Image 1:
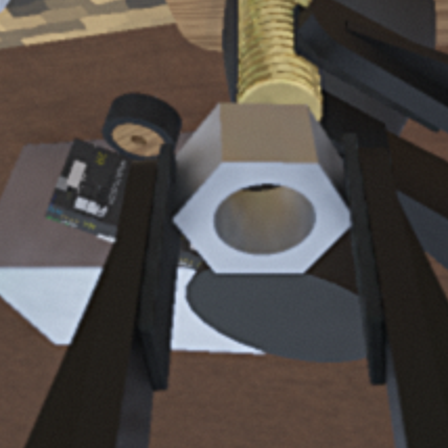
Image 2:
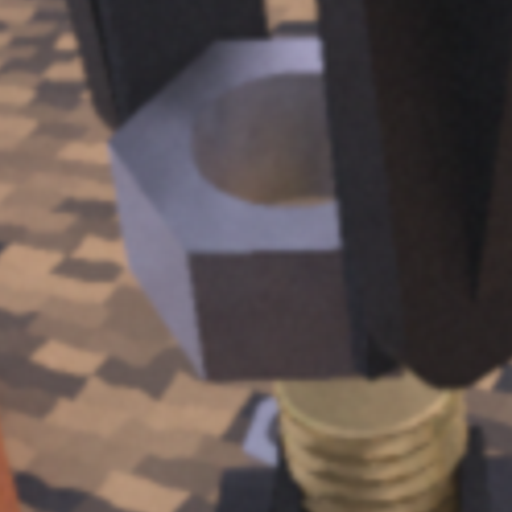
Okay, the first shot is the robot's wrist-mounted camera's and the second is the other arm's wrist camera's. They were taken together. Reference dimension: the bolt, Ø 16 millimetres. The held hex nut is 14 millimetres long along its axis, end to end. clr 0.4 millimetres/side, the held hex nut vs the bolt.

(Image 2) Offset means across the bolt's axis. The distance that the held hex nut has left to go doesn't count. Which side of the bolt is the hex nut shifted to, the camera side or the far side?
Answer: The far side, 2.7 mm.
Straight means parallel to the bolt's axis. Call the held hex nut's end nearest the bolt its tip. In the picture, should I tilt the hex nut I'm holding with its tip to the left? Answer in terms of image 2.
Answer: No
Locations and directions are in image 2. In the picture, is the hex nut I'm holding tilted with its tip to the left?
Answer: Yes
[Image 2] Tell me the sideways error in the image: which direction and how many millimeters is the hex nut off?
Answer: Left, 3.6 mm
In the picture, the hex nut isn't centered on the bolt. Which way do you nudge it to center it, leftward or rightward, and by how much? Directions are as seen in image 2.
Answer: Rightward, 3.6 mm
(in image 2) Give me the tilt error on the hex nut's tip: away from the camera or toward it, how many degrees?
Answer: Away from the camera, 3°
